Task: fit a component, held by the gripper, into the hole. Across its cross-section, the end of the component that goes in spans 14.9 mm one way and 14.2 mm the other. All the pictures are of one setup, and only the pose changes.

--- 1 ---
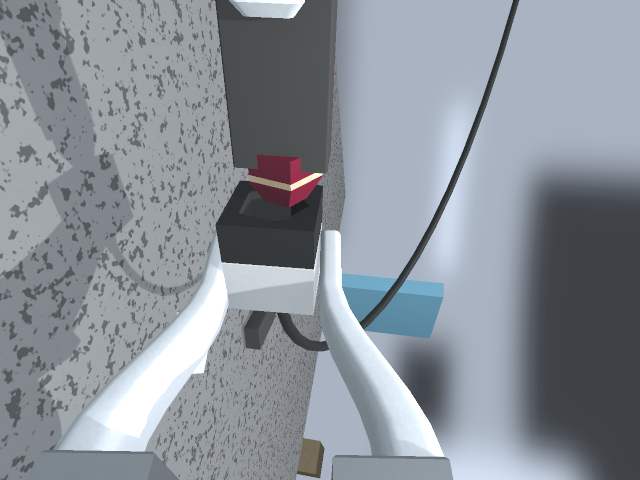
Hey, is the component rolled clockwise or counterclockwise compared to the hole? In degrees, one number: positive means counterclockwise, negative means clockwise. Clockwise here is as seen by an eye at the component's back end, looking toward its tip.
0
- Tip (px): (285, 196)

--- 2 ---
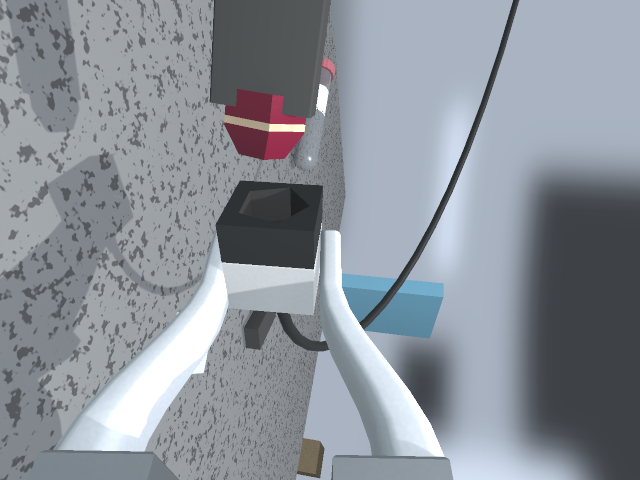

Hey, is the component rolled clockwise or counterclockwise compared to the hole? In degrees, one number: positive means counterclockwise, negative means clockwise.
0
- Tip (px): (261, 154)

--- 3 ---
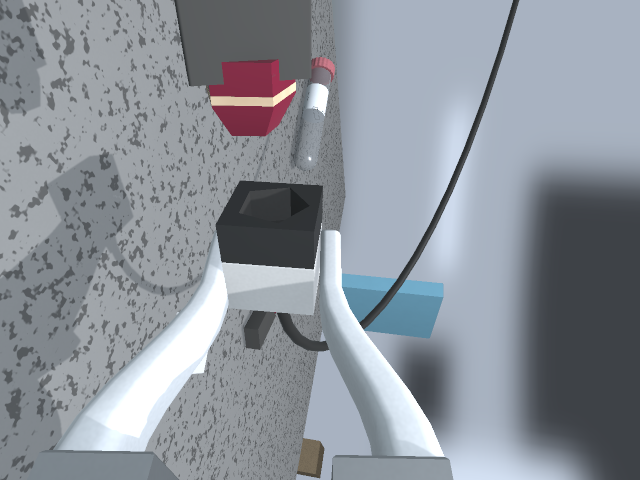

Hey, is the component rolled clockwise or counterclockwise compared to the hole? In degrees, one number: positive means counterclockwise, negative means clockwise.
23
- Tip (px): (251, 127)

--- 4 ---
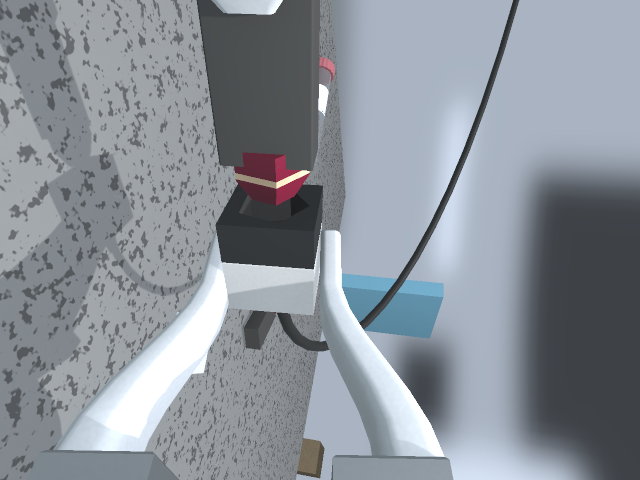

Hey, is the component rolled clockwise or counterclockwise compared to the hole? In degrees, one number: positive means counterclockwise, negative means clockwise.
0
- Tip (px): (273, 194)

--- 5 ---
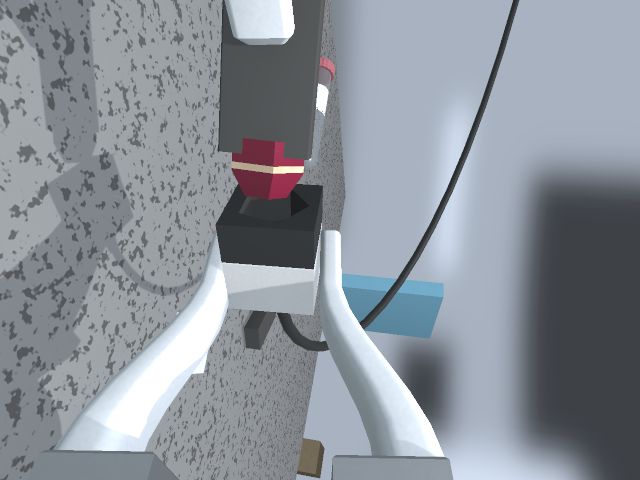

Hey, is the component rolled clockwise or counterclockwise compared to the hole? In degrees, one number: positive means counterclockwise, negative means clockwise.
3
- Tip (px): (264, 195)
